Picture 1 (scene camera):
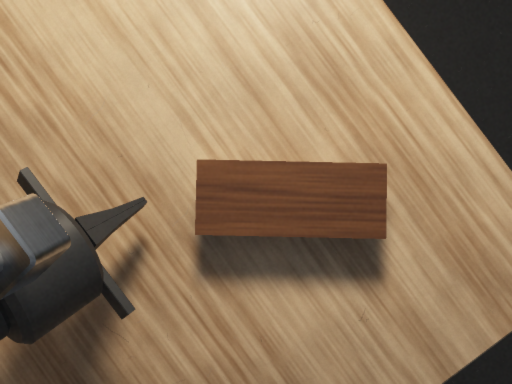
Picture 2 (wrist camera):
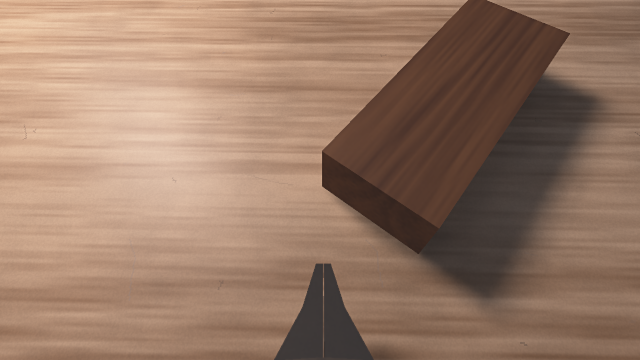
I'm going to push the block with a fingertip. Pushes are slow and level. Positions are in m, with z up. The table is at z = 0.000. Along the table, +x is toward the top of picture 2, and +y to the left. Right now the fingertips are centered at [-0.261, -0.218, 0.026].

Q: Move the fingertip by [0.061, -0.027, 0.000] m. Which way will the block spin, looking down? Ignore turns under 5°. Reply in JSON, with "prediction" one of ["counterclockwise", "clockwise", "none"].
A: {"prediction": "clockwise"}

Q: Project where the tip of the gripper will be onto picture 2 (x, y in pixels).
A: [384, 130]

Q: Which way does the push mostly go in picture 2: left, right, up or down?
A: up

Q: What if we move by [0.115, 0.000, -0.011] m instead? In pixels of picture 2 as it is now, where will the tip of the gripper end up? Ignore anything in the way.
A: [322, 63]

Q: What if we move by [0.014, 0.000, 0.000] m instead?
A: [323, 234]
